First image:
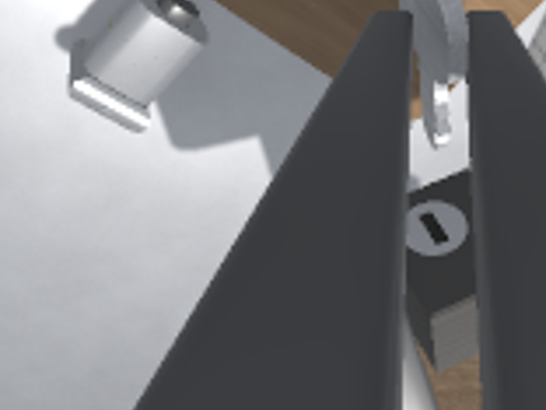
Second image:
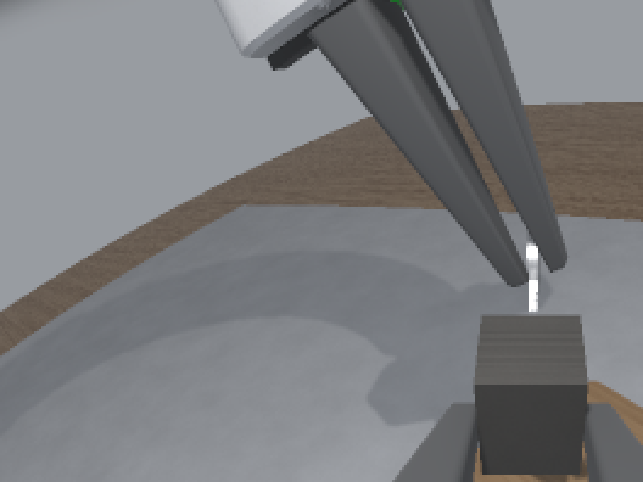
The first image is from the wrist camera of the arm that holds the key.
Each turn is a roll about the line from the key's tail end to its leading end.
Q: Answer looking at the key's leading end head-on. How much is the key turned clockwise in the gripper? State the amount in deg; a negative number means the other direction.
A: +25
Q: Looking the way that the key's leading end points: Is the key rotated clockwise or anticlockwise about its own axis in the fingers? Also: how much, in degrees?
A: anticlockwise, 25 deg
